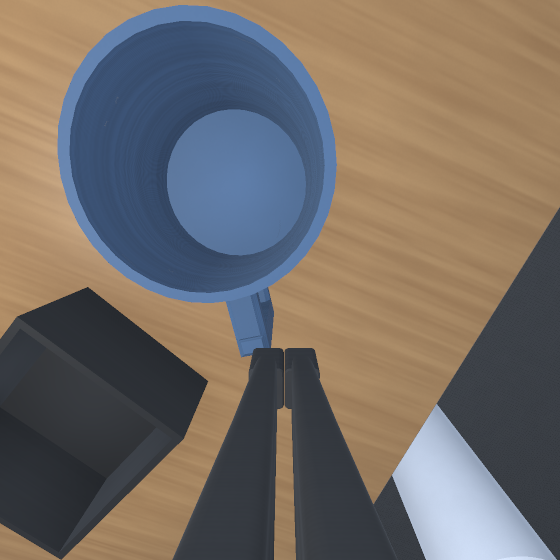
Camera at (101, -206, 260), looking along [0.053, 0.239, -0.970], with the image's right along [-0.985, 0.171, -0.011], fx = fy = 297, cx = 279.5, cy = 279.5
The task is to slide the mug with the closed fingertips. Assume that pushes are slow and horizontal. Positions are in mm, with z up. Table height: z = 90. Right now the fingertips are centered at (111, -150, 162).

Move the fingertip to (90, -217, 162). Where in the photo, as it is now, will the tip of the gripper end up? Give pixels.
(314, 163)

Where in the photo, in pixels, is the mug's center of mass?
(229, 195)

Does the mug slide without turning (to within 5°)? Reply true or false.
false

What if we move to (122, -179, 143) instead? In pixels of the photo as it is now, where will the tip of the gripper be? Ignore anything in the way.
(244, 280)

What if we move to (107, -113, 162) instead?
(309, 446)
